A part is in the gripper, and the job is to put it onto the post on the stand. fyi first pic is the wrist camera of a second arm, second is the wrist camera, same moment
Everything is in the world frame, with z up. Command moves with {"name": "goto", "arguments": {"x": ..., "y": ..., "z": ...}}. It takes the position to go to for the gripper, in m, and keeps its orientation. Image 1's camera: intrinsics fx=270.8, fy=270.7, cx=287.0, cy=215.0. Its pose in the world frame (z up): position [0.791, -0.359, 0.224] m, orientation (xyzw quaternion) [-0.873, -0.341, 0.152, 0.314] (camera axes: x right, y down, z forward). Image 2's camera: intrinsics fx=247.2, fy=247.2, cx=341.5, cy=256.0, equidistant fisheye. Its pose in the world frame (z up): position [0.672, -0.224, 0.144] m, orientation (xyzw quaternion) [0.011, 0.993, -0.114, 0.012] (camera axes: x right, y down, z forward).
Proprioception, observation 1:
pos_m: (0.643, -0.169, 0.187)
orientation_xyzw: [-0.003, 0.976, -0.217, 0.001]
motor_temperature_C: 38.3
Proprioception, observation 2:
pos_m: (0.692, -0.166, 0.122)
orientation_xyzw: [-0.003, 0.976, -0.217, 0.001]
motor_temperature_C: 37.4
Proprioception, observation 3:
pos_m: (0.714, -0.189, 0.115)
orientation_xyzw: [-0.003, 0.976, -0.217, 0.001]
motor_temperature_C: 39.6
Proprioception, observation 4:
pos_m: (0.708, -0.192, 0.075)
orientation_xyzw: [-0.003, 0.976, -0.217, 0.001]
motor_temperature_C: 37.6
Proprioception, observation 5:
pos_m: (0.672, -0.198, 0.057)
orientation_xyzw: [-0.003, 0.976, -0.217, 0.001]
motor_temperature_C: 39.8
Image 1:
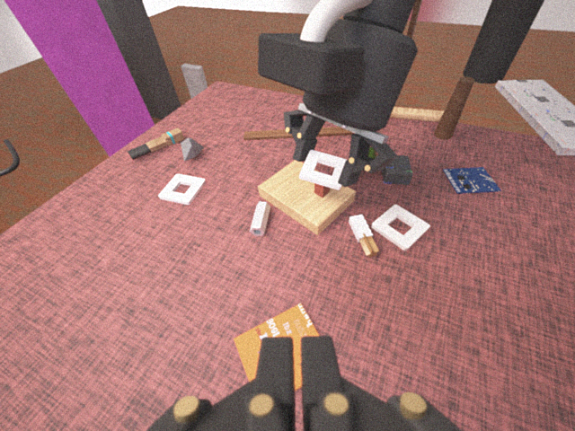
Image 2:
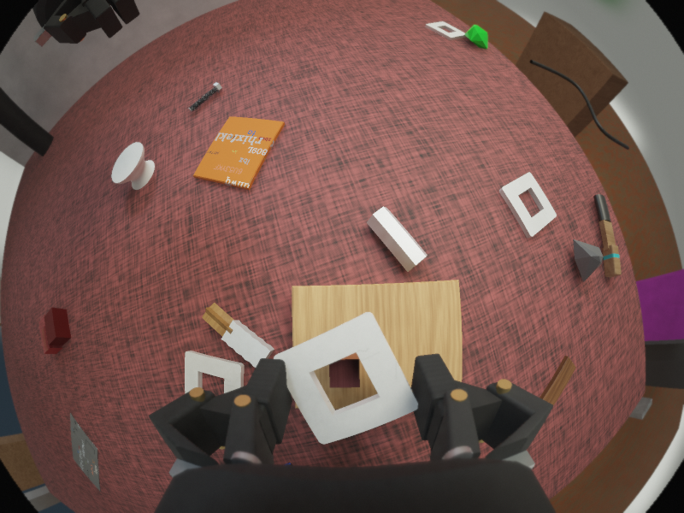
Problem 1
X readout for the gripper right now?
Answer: 0.672 m

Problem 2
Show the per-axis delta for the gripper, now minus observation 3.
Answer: (-0.042, -0.009, -0.058)

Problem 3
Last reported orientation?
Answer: [-0.003, 0.976, -0.217, 0.001]
